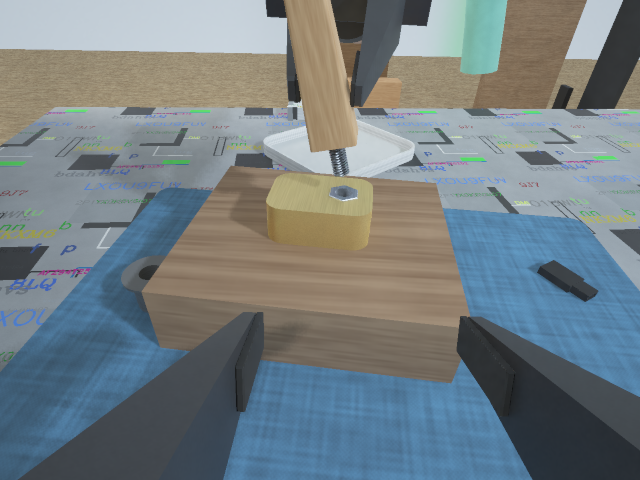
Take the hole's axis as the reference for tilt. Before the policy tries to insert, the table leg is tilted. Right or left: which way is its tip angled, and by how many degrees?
Right, 14 degrees

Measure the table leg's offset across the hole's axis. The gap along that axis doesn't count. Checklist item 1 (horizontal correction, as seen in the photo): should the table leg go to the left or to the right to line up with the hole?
Right

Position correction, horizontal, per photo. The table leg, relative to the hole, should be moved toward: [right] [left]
Right
